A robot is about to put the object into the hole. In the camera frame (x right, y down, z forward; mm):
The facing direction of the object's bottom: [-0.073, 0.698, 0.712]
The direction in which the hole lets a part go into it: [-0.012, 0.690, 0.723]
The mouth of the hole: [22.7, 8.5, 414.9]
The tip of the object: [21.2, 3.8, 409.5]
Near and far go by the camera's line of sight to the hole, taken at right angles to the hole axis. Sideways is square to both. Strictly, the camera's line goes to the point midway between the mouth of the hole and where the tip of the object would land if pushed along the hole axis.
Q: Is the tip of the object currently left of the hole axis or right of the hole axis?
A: Left
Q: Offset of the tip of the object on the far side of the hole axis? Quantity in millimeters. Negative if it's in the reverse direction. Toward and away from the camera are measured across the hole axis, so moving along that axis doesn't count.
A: -0.5
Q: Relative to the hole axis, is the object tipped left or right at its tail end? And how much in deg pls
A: Right, 3 degrees
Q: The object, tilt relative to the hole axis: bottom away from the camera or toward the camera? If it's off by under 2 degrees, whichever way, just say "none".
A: none
